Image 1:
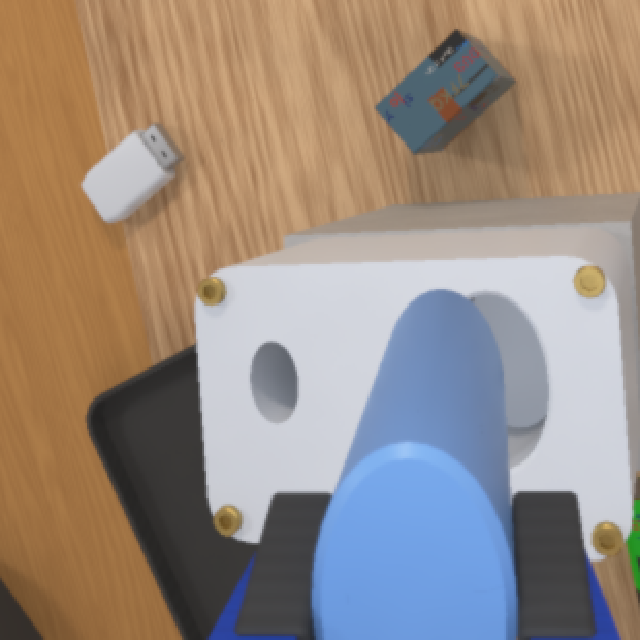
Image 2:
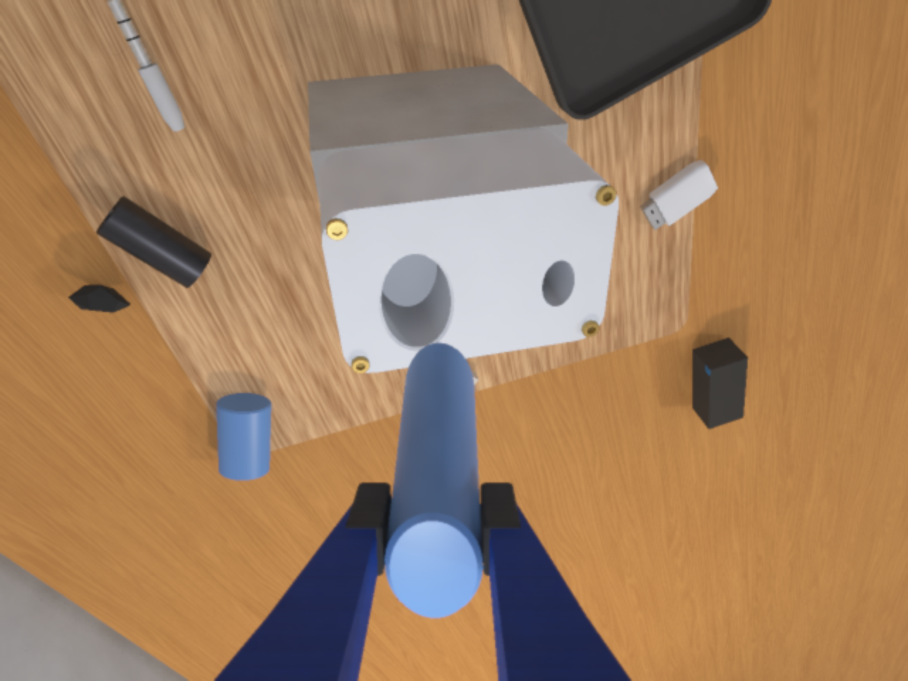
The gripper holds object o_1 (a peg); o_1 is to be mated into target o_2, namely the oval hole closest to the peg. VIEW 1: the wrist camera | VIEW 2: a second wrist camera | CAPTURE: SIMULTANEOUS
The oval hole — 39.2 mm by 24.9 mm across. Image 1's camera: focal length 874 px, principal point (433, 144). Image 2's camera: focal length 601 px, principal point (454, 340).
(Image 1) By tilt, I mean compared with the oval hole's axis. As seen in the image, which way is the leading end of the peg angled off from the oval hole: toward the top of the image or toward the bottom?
top
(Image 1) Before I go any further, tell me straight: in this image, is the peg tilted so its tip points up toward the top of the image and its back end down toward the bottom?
Yes
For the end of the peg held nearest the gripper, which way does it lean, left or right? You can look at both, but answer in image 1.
right
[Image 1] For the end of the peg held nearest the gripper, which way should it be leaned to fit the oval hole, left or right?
left
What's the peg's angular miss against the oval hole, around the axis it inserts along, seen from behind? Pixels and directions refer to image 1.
2.8 degrees clockwise
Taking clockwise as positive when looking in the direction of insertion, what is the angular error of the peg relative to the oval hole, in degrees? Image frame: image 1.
2.8°
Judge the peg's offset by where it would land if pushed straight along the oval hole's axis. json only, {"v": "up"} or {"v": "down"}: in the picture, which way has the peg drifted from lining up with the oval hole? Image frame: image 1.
{"v": "up"}
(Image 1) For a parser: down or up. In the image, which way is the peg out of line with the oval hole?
up
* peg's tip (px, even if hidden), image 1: (443, 384)
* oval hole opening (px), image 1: (491, 383)
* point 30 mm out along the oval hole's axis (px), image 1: (460, 429)
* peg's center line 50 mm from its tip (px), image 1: (424, 527)
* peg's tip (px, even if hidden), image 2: (439, 388)
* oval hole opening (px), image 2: (417, 304)
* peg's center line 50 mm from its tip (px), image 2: (435, 511)
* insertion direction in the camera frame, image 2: [-0.20, -0.58, 0.79]
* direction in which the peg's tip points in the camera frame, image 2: [0.00, -0.54, 0.84]
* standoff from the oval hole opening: 34.9 mm
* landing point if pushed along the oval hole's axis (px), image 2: (422, 326)
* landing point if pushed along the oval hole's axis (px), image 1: (483, 339)
